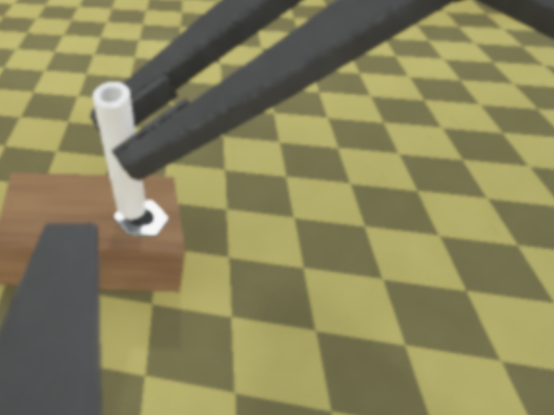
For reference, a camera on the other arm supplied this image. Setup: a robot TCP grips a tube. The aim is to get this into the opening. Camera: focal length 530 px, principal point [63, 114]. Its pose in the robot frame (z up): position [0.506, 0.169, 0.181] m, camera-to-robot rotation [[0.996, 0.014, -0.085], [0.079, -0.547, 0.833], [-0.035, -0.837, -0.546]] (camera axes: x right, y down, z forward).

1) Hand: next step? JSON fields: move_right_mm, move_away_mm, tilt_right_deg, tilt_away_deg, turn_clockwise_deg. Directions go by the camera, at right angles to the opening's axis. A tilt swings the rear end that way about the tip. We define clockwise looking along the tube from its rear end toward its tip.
{"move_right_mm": 4.1, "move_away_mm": -0.1, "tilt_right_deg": 7, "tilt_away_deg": 13, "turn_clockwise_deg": 0}
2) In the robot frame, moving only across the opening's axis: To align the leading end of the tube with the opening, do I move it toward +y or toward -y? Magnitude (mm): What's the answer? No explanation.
0 mm
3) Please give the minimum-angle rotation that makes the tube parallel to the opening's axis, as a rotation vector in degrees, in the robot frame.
[-12, 8, 0]
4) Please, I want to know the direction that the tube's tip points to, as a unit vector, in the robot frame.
[0.14, 0.21, -0.97]
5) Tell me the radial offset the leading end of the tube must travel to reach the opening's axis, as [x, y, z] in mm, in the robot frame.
[4.0, -0.4, 0.0]
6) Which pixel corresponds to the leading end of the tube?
[131, 206]
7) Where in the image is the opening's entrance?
[140, 216]
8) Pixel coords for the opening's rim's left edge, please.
[126, 215]
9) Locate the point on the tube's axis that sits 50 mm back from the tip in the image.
[116, 123]
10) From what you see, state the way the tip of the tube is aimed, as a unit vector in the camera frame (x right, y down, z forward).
[0.19, 0.69, 0.69]
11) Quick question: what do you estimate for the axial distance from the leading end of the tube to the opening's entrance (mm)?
5 mm
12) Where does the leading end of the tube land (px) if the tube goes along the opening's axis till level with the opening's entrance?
[131, 215]
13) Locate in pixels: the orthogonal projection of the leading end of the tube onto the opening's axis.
[141, 207]
